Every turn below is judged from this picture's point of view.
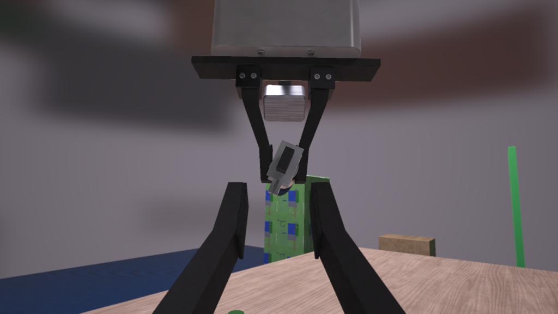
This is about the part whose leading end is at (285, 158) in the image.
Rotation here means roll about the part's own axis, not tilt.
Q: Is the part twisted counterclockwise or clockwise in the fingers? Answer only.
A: clockwise
